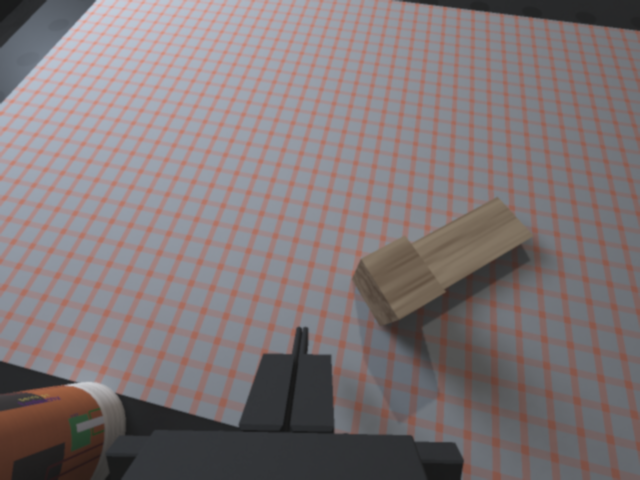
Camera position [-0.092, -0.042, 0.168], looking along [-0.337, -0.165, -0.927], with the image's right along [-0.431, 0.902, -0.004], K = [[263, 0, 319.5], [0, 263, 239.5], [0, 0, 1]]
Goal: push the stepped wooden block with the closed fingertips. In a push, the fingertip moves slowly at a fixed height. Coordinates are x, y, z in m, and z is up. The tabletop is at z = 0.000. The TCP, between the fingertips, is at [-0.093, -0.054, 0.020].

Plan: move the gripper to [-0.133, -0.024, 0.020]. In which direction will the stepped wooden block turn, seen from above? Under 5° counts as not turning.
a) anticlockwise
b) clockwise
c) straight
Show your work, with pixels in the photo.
The push goes from [302, 335] to [382, 289].
In the photo, it goes mostly right.
The center of mass is at [426, 265].
The push's line passes through the center of mass.
Pushing right, through the center of mass, slides it with almost no turn.
Answer: c

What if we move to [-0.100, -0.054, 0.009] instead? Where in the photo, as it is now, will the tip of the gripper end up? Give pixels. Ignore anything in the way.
[309, 322]

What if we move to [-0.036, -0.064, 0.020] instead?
[228, 440]
